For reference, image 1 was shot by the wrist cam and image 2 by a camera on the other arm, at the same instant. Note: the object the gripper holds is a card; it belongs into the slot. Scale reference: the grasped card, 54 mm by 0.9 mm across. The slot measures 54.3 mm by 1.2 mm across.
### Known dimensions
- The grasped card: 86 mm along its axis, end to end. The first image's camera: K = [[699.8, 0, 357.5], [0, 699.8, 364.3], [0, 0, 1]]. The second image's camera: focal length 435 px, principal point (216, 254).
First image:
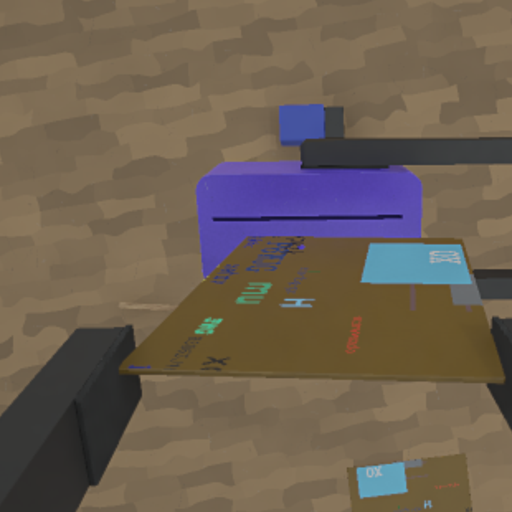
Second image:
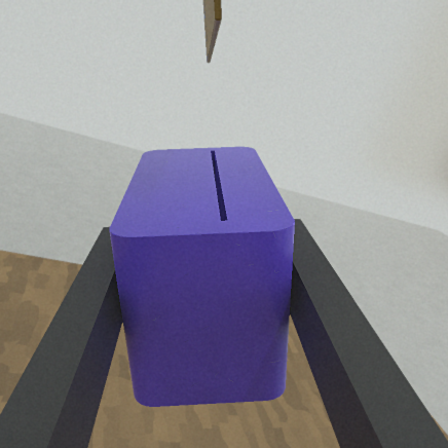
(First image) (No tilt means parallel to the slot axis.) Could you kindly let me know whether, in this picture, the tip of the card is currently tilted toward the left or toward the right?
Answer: The tip is tilted toward the right.
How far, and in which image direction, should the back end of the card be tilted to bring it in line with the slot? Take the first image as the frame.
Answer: 8° to the right
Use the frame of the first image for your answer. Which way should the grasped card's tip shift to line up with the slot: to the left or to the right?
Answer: Left
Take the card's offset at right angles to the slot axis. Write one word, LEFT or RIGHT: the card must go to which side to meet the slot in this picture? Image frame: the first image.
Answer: LEFT
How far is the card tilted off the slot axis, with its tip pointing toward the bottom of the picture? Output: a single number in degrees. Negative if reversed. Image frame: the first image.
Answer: -2
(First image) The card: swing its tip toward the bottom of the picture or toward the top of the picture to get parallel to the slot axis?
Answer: Down
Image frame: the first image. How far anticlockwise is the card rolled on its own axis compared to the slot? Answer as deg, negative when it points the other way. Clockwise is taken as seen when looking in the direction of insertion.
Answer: 0
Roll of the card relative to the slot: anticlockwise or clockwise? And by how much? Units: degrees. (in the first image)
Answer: 0°
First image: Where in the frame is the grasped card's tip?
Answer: (353, 238)
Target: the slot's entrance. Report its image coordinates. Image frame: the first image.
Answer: (308, 218)
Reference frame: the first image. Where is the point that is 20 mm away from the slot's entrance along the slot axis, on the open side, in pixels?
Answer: (308, 231)
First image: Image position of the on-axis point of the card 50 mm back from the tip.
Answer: (333, 298)
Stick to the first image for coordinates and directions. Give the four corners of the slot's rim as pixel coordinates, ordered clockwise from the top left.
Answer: (216, 217), (399, 214), (399, 219), (216, 221)
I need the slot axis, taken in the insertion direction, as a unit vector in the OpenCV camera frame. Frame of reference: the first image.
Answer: [-0.07, -0.36, 0.93]
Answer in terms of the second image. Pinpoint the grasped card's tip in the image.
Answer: (212, 48)
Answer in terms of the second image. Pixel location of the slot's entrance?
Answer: (217, 177)
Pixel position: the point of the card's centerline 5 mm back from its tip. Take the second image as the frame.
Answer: (210, 17)
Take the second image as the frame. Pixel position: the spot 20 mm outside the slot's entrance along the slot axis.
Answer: (214, 85)
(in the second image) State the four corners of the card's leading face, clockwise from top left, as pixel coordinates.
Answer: (214, 22), (221, 22), (210, 62), (206, 62)
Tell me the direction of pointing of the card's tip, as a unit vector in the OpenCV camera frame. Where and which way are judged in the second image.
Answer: [0.06, 0.95, 0.32]
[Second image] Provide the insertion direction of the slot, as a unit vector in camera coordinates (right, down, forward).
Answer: [0.03, 0.90, 0.44]
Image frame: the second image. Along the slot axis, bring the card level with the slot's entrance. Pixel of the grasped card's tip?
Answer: (216, 192)
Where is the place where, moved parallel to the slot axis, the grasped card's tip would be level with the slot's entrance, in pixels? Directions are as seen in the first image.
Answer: (348, 220)
